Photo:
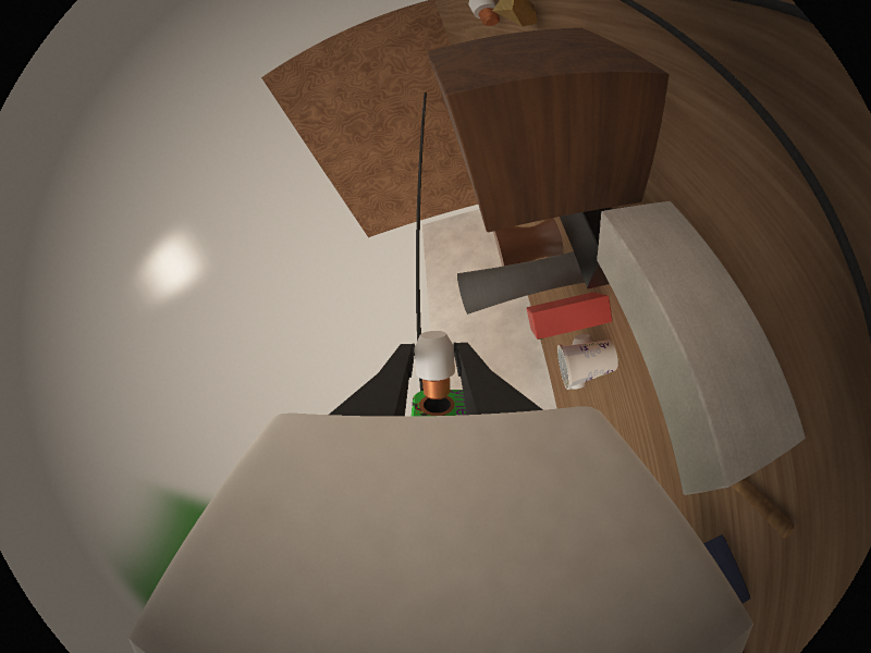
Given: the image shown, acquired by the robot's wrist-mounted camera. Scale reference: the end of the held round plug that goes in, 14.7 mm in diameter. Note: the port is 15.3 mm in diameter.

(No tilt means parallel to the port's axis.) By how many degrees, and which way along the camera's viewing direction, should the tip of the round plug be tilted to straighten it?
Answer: 8° away from the camera
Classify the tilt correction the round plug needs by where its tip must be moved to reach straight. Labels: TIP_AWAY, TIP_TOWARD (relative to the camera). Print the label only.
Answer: TIP_AWAY
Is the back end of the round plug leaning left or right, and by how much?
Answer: Left, 2°
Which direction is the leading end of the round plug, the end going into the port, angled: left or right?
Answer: right
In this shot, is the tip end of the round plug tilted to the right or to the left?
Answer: It's tilted to the right.
